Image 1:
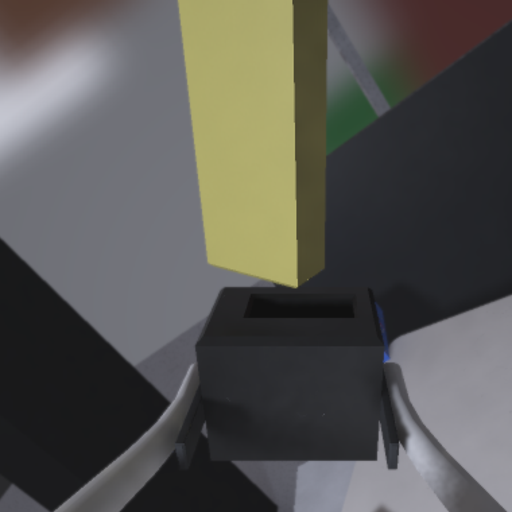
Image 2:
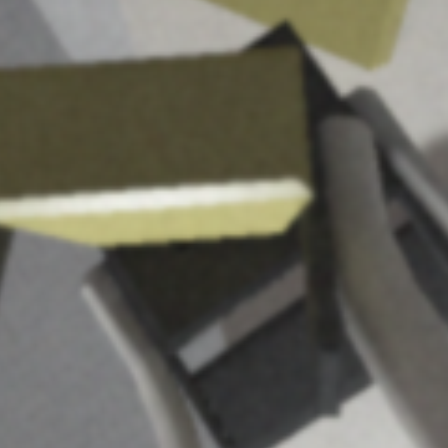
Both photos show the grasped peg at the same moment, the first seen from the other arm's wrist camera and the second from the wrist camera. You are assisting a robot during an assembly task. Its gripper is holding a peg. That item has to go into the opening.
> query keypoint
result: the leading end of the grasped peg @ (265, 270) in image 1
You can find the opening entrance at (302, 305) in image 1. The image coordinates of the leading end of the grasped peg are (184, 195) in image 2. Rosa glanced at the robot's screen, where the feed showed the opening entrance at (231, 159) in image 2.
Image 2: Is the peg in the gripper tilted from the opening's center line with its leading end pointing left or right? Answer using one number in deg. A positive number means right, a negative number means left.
-2
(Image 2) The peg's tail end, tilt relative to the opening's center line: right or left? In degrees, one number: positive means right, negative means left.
2
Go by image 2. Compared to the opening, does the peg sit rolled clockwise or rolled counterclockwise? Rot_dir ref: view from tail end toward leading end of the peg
Clockwise
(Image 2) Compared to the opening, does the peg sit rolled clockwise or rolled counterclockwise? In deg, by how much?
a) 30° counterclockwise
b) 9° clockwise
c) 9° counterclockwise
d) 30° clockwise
d
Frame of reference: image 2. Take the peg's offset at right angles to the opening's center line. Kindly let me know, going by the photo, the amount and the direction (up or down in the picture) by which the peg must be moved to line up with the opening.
Up, 6.4 mm
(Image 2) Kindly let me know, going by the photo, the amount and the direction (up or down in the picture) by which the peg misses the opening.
Down, 6.4 mm
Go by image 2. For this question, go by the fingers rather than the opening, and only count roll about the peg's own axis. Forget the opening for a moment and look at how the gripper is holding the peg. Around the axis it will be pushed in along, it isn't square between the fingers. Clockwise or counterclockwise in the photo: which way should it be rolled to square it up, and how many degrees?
clockwise, 4 degrees
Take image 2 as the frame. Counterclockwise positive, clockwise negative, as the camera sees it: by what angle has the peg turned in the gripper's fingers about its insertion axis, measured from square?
4°
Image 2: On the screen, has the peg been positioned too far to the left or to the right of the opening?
It has been positioned too far to the left.
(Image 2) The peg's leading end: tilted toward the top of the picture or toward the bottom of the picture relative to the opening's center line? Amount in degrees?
1° up
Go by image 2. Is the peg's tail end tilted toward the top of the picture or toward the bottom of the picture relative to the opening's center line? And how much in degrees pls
1° down
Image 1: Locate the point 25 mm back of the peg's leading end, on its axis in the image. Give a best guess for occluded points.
(260, 169)
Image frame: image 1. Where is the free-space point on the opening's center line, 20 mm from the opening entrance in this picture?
(300, 232)
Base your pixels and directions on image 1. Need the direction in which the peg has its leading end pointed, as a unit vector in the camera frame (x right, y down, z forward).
[-0.01, 0.87, 0.50]
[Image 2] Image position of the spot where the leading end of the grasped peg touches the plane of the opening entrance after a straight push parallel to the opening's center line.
(189, 201)
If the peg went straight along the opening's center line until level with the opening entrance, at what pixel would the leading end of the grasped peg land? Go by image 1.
(268, 308)
